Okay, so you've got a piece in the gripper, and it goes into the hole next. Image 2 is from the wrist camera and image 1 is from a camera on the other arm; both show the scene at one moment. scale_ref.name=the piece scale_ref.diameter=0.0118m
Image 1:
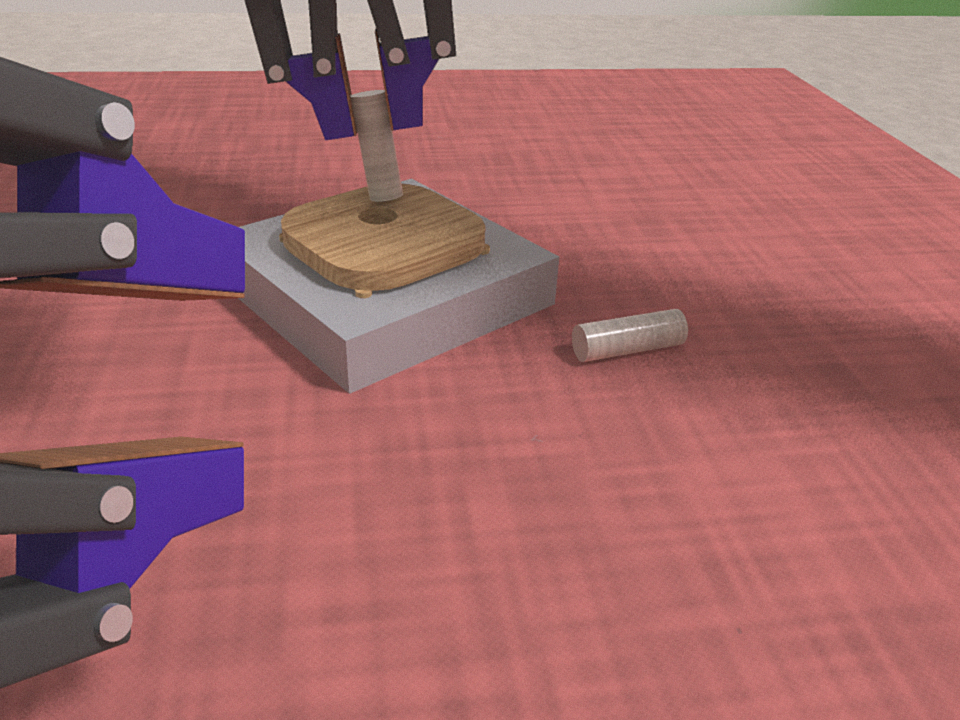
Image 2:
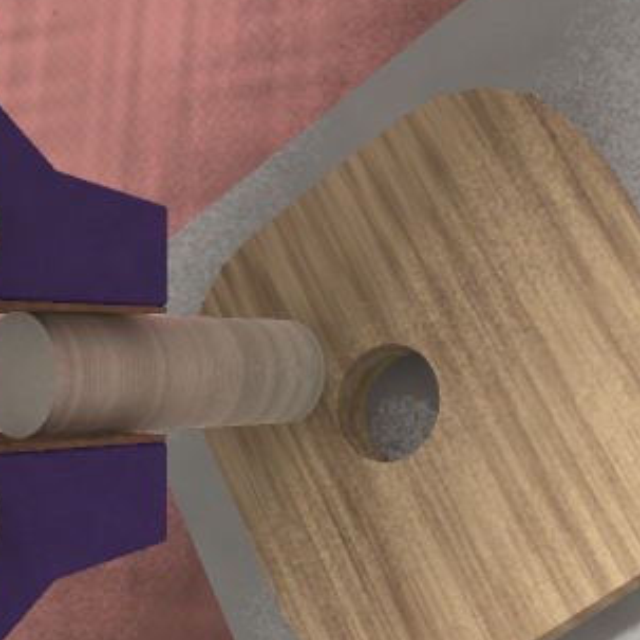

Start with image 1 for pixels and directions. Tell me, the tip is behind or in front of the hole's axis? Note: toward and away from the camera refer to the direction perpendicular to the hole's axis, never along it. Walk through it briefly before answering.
Image 1: tip at (386,196), hole at (377,215)
Image 2: tip at (286,371), hole at (387,402)
Let g be the gap along the axis, d the offset away from image 1's camera, and s the offset to the right in image 1
s ≈ 3.2 mm
In image 1 it looks 6.7 mm out along the axis: 0.91 g + 0.42 d = 6.7
In image 2 it looks 12.0 mm out along the axis: 0.52 g + 0.84 d + 0.14 s = 12.0
Solving: g = 1.4 mm, d = 12.9 mm
Answer: Behind
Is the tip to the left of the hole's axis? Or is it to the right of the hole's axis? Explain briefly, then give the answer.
Tip at (386,196), hole at (377,215)
Gap along the axis ≈ 1.4 mm
Pushed straight in, it lands at (386,200)
Its miss has a component of 9.3 px to the right
Scale that way ≈ 2.92 px/mm
Offset = 9.3 / 2.92 = 3.2 mm
Answer: Right
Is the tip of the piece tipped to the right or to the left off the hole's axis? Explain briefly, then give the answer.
Tip at (386,196)
30 mm back along its center line: (370,108)
If it were straight, that would be at (383,111)
The difference has a component of 13.3 px to the left
At about 3.03 px/mm, that's 13.3 / 3.03 = 4.4 mm
Its back end leans asin(4.4 / 30) = 8° that way, so its tip points to the right
Answer: Right
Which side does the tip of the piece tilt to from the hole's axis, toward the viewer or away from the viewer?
Toward
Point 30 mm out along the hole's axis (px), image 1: (374,128)
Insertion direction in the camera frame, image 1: [-0.04, 0.82, 0.57]
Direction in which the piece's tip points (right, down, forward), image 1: [0.13, 0.89, 0.44]
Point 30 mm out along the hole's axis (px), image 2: (218,364)
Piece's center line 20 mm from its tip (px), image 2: (147,373)
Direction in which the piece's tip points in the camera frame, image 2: [0.55, 0.00, 0.83]
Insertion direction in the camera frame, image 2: [0.41, 0.15, 0.90]
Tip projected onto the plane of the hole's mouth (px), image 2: (293,372)
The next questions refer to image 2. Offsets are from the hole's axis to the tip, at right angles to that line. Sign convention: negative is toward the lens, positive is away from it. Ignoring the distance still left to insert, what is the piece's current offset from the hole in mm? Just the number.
13.2
